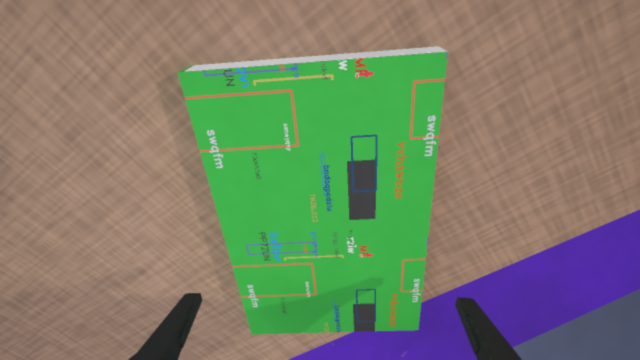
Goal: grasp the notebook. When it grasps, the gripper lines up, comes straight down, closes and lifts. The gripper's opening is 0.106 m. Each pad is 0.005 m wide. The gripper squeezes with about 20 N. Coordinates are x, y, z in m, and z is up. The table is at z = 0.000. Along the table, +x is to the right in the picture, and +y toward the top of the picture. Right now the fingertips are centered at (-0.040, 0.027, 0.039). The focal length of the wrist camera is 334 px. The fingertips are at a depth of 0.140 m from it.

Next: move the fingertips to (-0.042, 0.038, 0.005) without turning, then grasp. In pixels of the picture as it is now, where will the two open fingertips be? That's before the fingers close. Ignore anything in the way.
(216, 225) and (433, 228)

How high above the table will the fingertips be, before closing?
0.005 m

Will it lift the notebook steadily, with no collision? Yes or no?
Yes
